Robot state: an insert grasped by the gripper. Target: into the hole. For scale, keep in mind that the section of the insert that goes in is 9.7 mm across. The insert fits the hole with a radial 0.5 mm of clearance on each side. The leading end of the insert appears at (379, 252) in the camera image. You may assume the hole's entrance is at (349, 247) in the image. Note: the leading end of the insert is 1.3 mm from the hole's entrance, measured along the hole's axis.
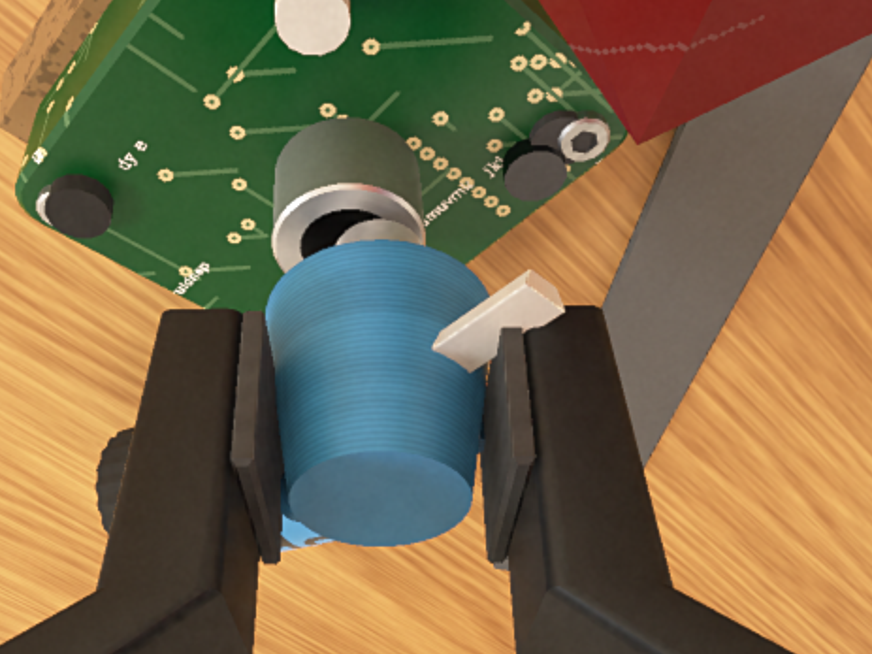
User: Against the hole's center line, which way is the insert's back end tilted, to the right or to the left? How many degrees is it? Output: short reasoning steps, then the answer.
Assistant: Tip at (379, 252)
30 mm back along its center line: (380, 492)
If it were straight, that would be at (393, 491)
The difference has a component of 12.6 px to the left
At about 11.44 px/mm, that's 12.6 / 11.44 = 1.1 mm
Its back end leans asin(1.1 / 30) = 2° that way, so its tip points to the right
Answer: left, 2°
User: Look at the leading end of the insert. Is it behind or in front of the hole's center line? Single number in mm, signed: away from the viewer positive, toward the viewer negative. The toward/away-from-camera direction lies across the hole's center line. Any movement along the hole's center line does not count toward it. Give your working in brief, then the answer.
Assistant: Tip at (379, 252), hole at (349, 247)
Gap along the axis ≈ 1.3 mm
Pushed straight in, it lands at (378, 244)
Its miss has a component of 1.9 px toward the viewer
Scale that way ≈ 6.9 px/mm
Offset = 1.9 / 6.9 = 0.3 mm
Answer: -0.3
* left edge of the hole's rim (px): (300, 249)
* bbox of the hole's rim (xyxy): [300, 209, 398, 282]
